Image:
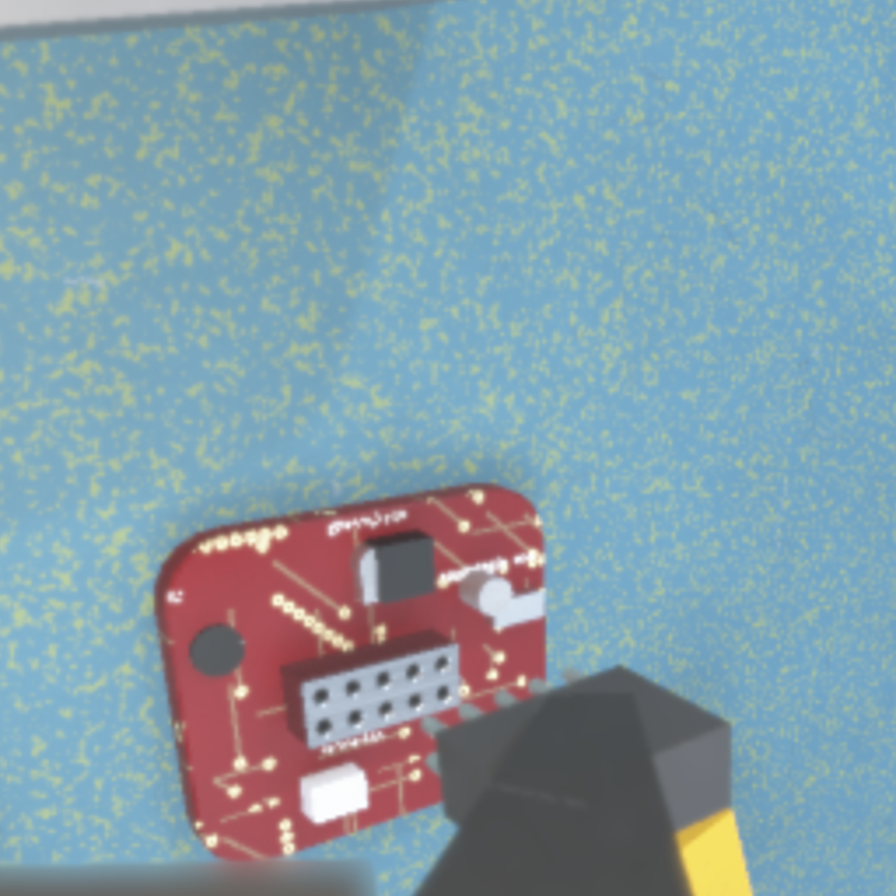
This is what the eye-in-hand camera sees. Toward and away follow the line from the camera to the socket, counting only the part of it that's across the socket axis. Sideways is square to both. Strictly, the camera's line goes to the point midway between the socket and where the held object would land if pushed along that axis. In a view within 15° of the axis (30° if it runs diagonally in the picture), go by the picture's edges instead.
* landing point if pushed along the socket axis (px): (361, 622)
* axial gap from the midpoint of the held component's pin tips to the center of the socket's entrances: 38.9 mm
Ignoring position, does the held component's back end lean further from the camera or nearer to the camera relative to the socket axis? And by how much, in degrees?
0 deg
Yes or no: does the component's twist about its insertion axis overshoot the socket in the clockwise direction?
No
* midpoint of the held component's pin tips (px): (502, 715)
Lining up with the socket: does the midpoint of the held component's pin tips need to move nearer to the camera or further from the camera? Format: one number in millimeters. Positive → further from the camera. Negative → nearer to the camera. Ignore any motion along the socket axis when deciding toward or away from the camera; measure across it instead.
+11.1
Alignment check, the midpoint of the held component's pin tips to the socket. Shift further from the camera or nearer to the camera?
further
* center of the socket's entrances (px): (385, 695)
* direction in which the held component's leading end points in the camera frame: [-0.62, -0.32, 0.71]
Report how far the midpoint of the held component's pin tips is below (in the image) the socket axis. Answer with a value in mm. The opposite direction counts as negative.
-6.8
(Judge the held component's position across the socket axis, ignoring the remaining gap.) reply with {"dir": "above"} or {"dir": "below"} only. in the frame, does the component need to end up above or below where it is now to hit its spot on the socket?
{"dir": "below"}
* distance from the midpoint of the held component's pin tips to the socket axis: 13.0 mm
